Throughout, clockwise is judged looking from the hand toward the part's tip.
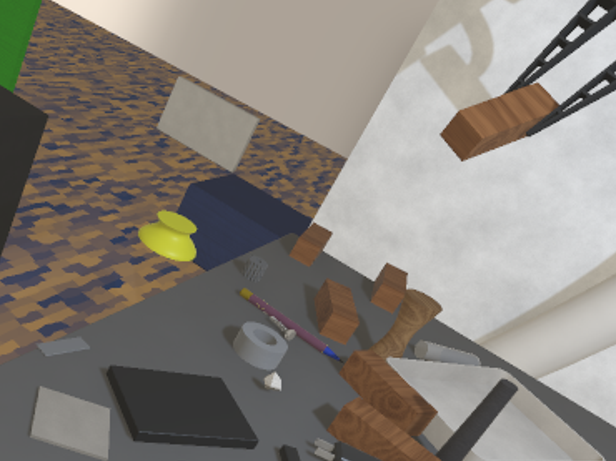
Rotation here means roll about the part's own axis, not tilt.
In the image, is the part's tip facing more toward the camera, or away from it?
Toward
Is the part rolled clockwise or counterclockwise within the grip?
Counterclockwise
